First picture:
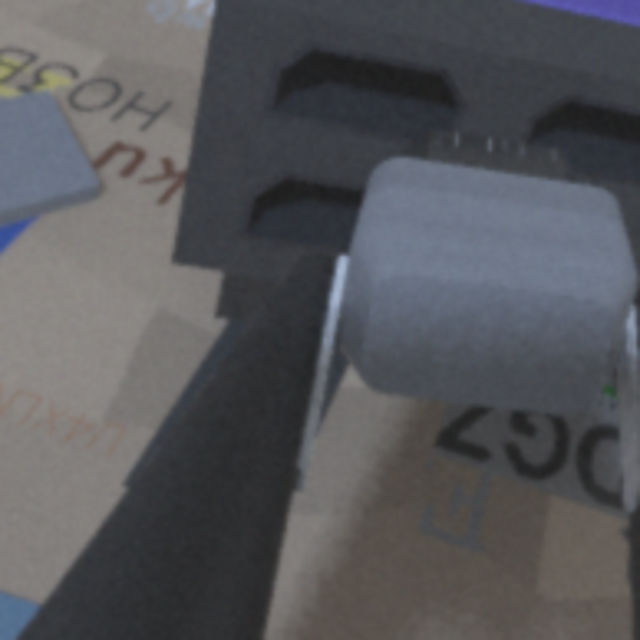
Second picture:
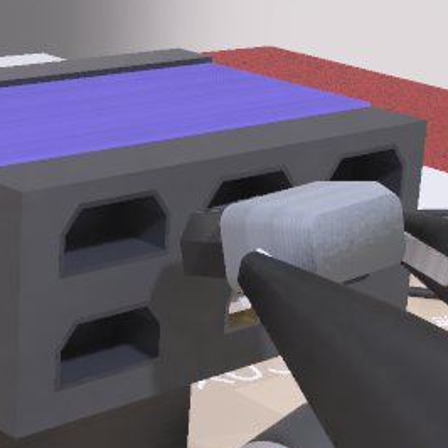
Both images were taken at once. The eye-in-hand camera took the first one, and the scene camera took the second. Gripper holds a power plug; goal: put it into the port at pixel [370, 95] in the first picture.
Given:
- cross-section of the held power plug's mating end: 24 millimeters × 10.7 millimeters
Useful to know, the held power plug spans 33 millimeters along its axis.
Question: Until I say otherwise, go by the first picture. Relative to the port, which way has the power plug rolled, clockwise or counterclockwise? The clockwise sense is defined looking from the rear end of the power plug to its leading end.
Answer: Counterclockwise
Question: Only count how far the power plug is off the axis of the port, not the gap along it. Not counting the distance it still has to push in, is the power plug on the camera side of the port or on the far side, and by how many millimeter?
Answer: On the far side, 2 mm.
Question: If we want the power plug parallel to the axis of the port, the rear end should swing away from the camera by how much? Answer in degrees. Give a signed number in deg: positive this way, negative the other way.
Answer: 13.3
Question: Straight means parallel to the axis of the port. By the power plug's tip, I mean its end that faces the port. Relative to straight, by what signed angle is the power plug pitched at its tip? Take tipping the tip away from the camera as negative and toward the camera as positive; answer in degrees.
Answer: -13.3°
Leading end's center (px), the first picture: (489, 176)
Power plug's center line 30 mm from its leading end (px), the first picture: (488, 324)
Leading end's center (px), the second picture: (227, 232)
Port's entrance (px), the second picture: (116, 231)
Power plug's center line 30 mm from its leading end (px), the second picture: (346, 238)
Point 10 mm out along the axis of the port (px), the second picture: (153, 245)
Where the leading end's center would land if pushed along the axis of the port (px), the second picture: (184, 217)
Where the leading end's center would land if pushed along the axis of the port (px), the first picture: (491, 119)
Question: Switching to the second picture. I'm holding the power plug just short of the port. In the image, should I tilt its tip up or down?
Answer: Up
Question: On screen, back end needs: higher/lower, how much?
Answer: Lower, 11.2°
